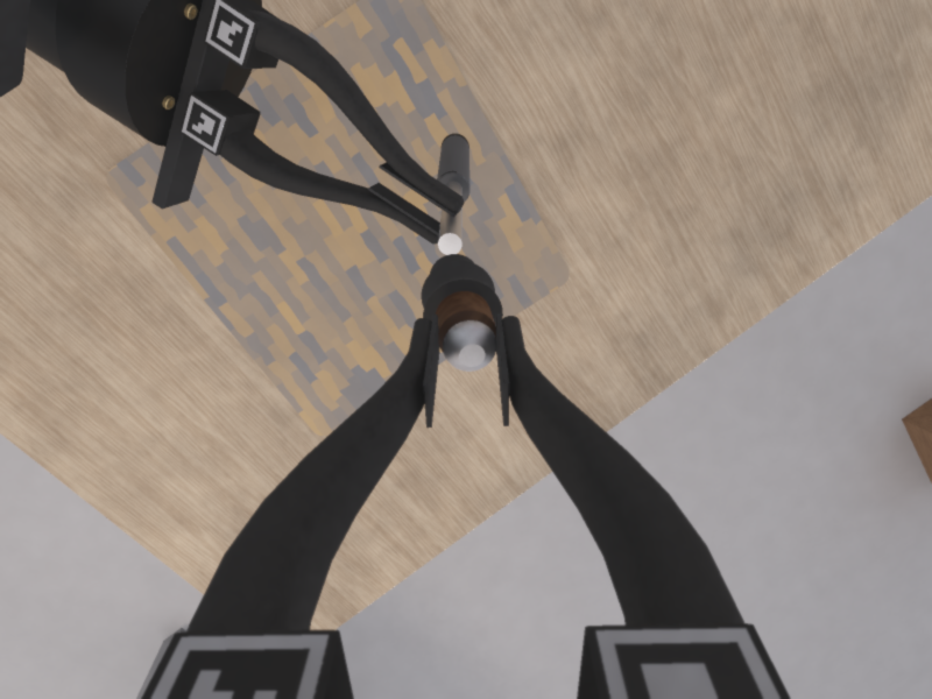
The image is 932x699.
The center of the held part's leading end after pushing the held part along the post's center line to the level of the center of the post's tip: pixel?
(455, 243)
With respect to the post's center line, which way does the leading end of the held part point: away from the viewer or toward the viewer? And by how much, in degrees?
6.0 degrees away
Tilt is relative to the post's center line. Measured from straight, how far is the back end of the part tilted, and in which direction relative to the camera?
6.0°, toward the camera
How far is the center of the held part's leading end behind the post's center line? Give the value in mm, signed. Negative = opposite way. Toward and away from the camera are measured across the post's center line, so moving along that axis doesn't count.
-0.5
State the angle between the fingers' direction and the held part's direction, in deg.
6.5
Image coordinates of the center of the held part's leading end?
(454, 277)
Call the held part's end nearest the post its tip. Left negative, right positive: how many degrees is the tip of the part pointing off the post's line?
-5.6°
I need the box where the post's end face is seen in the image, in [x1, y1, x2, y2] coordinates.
[438, 233, 461, 255]
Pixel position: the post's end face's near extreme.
(450, 233)
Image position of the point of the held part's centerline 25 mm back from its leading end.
(461, 309)
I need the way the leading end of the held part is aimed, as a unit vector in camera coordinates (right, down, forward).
[-0.11, -0.49, 0.87]
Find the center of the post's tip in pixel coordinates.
(450, 244)
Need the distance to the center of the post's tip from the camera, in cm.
20.5 cm
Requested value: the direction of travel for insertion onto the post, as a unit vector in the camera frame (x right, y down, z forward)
[0.00, -0.57, 0.82]
